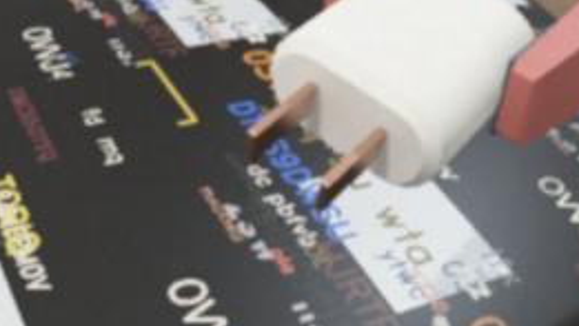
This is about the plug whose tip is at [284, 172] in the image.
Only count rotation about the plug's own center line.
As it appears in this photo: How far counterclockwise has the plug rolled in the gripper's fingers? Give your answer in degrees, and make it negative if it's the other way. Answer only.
-9.1

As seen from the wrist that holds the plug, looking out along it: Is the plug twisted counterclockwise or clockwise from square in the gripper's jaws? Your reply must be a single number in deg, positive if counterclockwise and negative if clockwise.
9.1

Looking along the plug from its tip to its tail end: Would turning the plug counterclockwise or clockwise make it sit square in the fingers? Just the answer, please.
Counterclockwise

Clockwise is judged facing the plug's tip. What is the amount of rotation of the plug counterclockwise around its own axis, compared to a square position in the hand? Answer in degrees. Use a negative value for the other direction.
-9.1
